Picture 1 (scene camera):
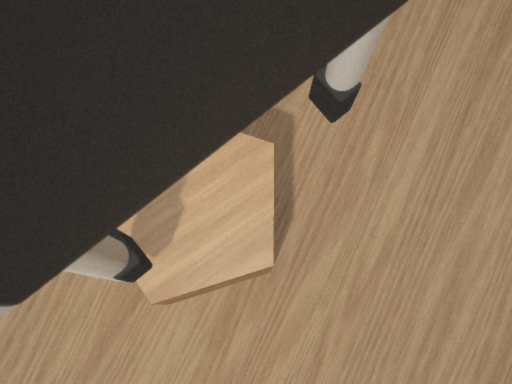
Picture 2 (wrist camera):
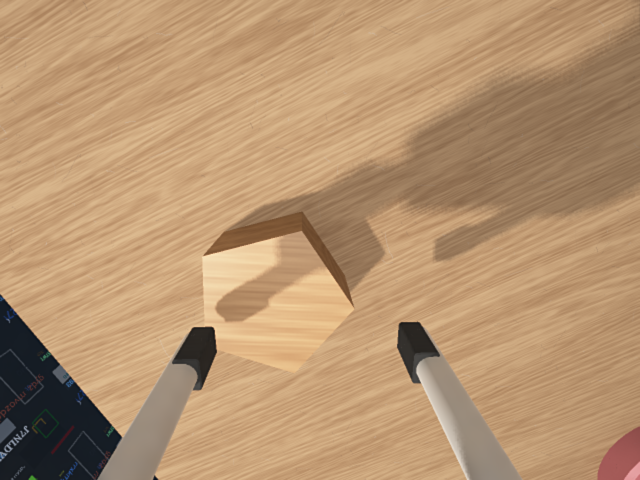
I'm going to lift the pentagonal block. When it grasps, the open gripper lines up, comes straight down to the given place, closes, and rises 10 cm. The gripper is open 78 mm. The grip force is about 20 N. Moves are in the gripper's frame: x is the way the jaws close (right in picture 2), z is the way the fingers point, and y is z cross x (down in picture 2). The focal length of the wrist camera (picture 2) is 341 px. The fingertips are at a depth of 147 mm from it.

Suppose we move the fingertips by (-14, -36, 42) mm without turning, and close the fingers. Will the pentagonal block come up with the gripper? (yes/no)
yes
